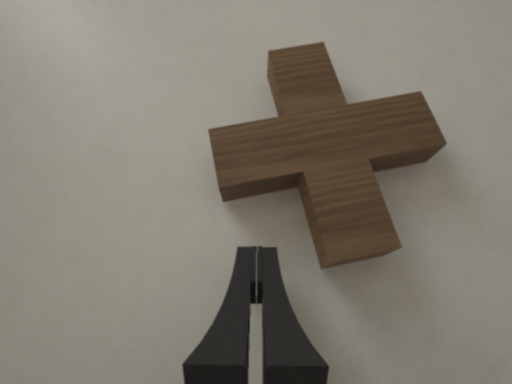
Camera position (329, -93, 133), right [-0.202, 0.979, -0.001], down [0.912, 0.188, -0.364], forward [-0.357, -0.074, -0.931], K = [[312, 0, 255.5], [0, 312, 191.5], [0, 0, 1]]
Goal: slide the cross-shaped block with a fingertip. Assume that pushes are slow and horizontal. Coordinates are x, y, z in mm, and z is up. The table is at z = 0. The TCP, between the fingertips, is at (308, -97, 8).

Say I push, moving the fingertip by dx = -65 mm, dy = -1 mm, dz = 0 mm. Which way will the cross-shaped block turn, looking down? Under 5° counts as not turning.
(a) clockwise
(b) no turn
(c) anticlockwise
a
